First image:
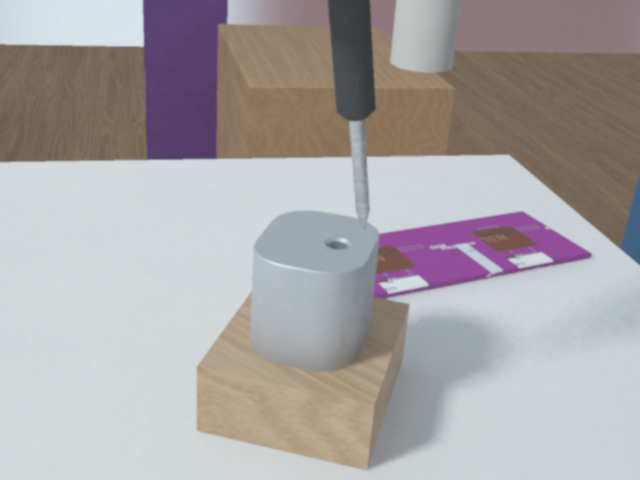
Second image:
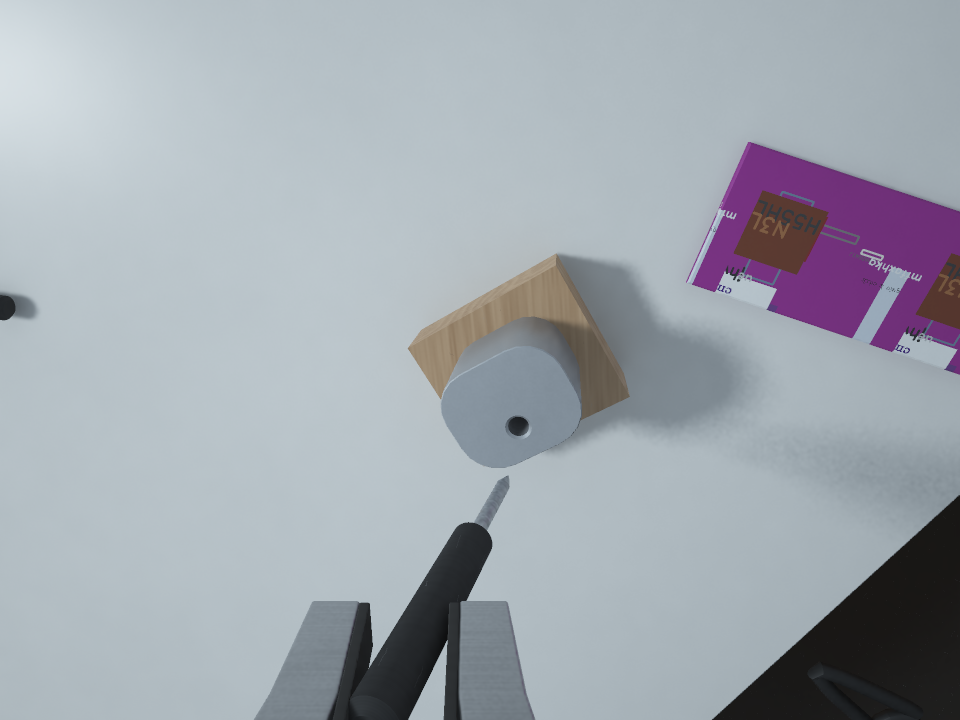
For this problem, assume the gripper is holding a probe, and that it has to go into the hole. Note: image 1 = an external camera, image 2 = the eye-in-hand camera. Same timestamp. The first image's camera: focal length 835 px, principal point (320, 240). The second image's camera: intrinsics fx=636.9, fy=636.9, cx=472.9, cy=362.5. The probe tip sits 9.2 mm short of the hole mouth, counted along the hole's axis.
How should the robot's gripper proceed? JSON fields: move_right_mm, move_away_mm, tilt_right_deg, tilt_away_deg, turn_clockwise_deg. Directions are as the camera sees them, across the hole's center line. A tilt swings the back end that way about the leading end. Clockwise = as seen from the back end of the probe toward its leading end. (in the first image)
{"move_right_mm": -6.8, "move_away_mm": 8.9, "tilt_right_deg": 8, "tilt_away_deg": 5, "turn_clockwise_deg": 0}
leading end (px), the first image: (364, 229)
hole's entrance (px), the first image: (338, 243)
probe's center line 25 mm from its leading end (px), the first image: (358, 144)
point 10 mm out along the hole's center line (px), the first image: (340, 211)
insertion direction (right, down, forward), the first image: [-0.07, 0.90, 0.43]
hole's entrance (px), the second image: (518, 427)
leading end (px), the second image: (508, 476)
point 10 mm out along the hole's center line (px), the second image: (516, 442)
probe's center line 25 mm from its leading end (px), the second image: (483, 520)
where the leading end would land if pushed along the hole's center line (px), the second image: (510, 460)
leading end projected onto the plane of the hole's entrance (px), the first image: (361, 260)
